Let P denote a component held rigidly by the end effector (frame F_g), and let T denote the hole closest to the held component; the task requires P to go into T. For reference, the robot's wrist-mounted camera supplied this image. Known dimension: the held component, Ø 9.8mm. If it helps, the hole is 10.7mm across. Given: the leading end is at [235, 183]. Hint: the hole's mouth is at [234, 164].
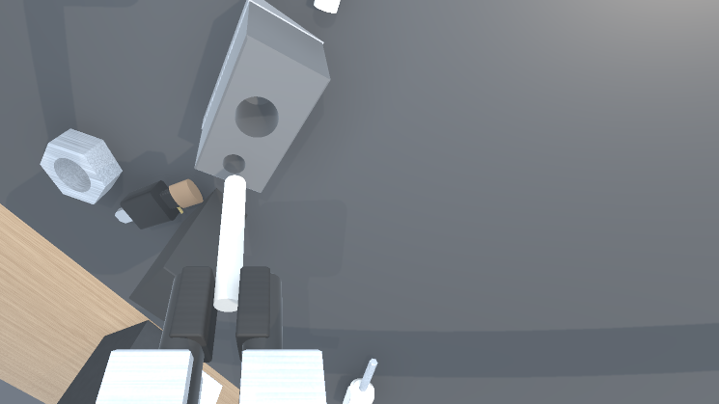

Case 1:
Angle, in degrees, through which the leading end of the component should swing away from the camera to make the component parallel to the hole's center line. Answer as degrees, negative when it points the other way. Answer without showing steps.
1
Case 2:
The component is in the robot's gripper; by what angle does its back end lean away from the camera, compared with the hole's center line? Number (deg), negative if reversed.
1
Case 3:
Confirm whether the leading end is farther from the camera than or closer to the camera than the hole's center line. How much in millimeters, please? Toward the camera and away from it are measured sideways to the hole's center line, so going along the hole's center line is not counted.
farther, 3.9 mm
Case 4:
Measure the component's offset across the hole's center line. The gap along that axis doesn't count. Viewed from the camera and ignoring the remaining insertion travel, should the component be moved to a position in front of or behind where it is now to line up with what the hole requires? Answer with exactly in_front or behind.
in_front
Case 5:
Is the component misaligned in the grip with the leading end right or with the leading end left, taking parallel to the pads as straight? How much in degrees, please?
left, 1°
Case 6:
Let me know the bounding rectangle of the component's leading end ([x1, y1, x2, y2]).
[224, 175, 246, 191]
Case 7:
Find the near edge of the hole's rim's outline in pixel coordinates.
[234, 154]
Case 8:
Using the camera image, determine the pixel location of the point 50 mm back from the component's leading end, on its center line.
[229, 273]
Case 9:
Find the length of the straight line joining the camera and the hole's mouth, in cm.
17.0 cm
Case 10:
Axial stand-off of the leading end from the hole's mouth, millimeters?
8.9 mm
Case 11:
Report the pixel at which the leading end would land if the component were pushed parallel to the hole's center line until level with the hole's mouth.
[236, 171]
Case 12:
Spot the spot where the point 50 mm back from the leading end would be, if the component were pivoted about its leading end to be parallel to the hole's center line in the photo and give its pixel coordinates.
[227, 271]
